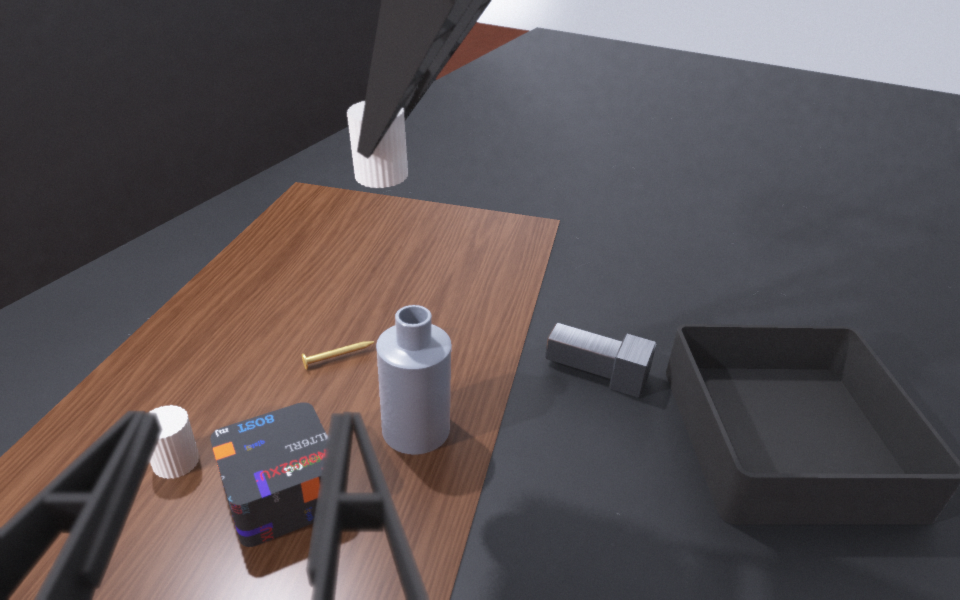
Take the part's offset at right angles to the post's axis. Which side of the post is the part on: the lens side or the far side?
the far side
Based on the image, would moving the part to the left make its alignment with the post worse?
Yes
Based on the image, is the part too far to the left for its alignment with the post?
Yes
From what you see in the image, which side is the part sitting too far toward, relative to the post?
The left
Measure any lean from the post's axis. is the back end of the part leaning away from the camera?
no
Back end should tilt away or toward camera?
away
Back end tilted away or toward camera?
toward
